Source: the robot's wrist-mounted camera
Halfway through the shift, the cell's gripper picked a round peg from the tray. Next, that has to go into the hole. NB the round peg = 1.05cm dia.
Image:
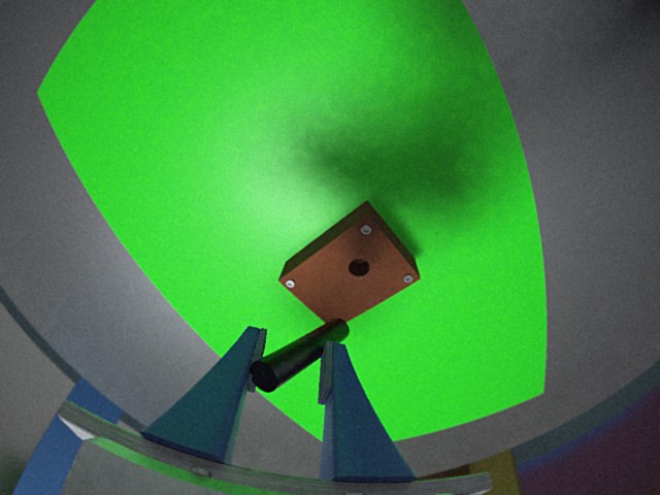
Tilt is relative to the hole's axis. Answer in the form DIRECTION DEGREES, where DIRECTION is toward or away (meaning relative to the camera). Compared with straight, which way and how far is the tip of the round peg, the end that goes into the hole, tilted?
away 26

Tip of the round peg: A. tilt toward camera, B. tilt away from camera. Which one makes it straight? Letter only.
A

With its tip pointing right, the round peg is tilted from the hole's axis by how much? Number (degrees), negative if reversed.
+22

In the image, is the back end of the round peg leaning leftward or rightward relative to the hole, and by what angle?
Leftward, 22°

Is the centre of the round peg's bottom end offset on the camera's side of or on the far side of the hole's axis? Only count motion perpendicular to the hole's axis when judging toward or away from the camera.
far side

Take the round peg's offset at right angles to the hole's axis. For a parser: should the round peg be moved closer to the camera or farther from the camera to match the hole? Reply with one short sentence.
It should be moved closer to the camera.

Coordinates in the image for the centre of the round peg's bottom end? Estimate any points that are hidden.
[338, 329]

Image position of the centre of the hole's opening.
[359, 267]

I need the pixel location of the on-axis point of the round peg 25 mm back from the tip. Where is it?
[309, 348]

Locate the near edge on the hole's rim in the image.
[359, 258]

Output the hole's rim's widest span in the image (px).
22

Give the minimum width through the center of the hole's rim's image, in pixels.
18

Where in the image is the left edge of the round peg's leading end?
[327, 327]

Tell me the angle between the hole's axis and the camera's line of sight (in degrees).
33

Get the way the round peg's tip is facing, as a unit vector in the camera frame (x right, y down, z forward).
[0.45, -0.04, 0.89]

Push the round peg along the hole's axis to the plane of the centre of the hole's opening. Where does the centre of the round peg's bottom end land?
[343, 273]

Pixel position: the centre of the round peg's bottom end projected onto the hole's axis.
[358, 323]

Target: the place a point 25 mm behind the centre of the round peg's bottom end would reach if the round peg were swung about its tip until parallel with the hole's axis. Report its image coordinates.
[333, 375]
